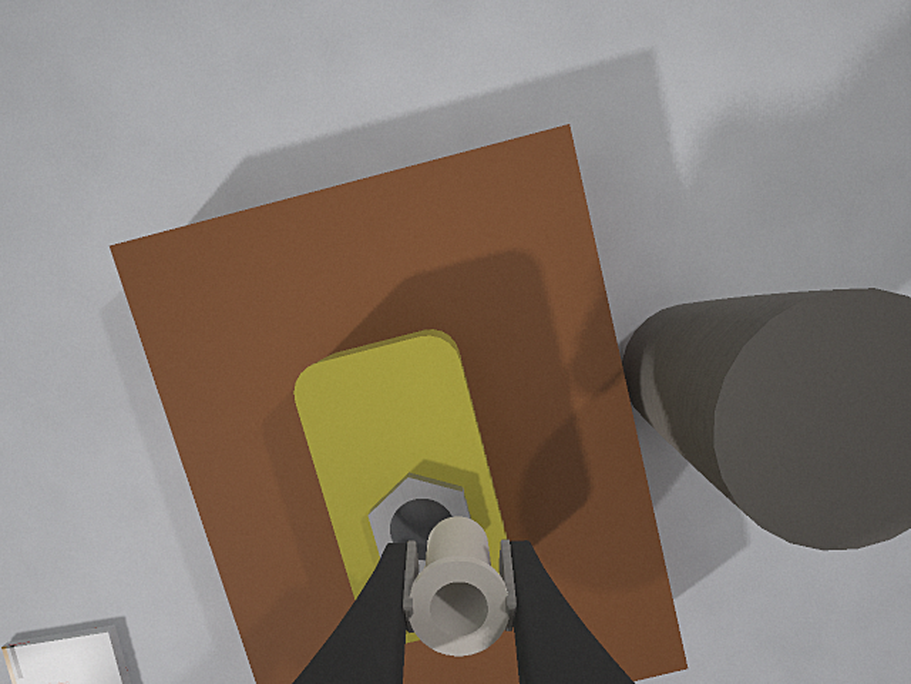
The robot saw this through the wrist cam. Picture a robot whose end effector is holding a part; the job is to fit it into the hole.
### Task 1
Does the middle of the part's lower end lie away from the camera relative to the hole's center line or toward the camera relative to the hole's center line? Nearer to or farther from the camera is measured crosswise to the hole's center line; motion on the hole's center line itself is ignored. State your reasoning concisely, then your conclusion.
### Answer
Tip at (457, 545), hole at (422, 529)
Gap along the axis ≈ 9.6 mm
Pushed straight in, it lands at (457, 526)
Its miss has a component of 4.7 px toward the camera
Scale that way ≈ 3.37 px/mm
Offset = 4.7 / 3.37 = 1.4 mm
=> toward
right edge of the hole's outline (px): (455, 531)
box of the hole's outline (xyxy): [390, 498, 454, 560]
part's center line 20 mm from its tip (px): (458, 595)
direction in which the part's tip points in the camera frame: [0.00, -0.11, 0.99]
